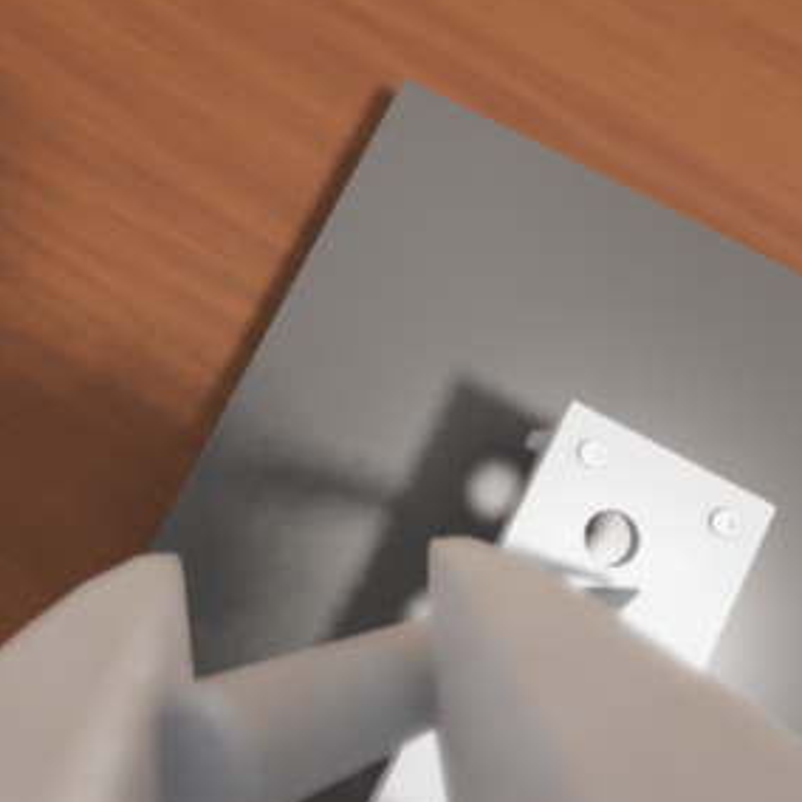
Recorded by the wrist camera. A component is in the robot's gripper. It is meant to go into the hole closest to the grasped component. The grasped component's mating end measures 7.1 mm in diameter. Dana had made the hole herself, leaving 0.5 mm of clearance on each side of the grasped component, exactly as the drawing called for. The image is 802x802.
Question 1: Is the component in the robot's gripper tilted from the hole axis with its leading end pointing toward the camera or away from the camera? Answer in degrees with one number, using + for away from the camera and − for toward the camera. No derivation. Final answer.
30

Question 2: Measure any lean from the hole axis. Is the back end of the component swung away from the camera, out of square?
No

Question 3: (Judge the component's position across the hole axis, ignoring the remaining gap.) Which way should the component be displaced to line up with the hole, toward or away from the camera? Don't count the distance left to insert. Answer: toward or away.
toward

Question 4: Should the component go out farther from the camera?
No

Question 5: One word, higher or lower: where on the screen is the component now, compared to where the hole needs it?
lower

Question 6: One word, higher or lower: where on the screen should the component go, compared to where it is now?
higher

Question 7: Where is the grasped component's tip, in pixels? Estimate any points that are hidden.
[635, 591]

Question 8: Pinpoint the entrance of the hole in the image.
[611, 538]

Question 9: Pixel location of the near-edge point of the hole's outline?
[583, 529]

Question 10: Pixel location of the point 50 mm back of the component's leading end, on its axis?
[506, 641]

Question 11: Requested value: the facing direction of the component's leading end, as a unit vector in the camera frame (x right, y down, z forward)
[0.54, 0.16, 0.83]

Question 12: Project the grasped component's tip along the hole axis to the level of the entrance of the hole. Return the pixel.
[623, 586]

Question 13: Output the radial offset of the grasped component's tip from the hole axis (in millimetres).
6.6 mm
